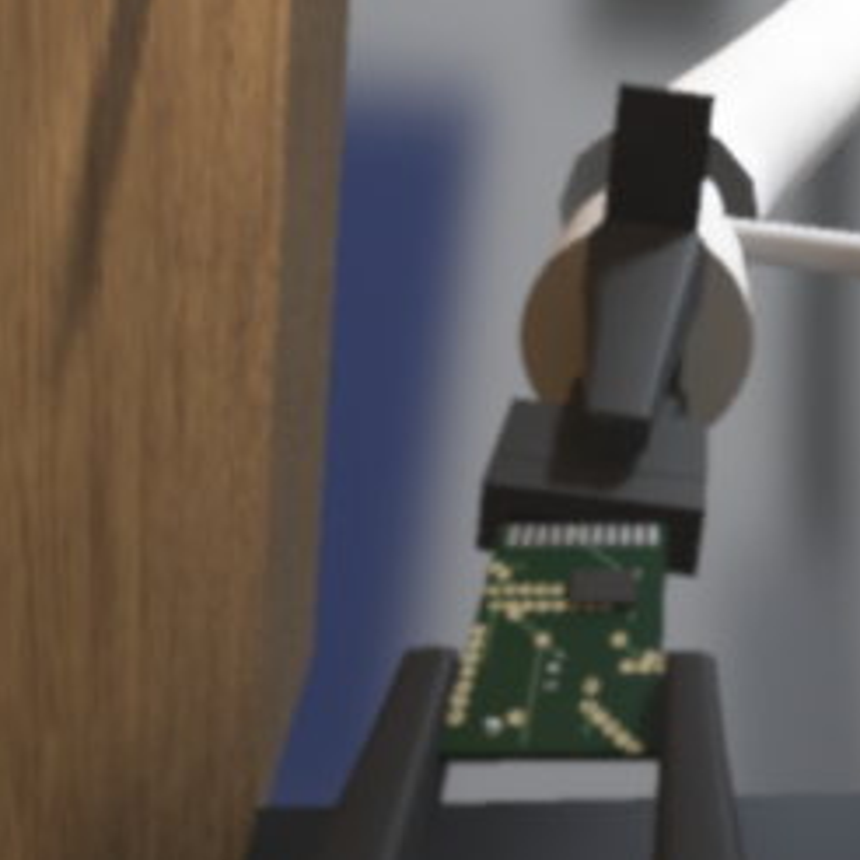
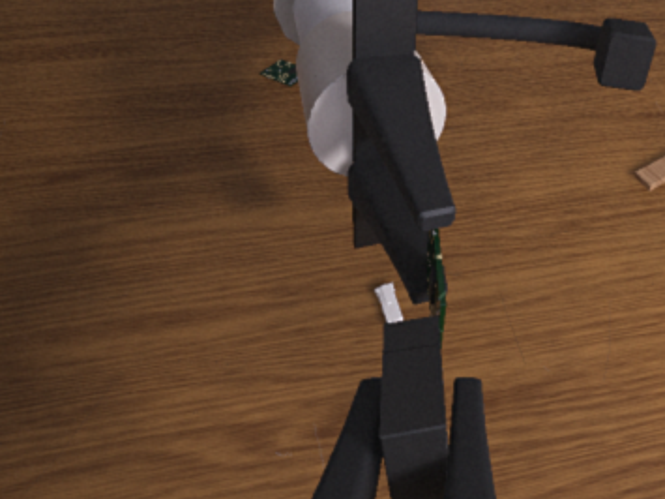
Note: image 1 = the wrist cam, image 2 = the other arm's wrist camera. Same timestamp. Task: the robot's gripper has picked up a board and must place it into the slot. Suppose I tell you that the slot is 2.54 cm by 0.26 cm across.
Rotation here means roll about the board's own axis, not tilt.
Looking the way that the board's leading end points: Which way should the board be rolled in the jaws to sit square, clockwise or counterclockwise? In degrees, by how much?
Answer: 0°

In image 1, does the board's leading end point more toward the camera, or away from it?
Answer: away

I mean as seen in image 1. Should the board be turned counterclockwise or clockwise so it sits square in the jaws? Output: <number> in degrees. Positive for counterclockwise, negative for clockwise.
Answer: 0
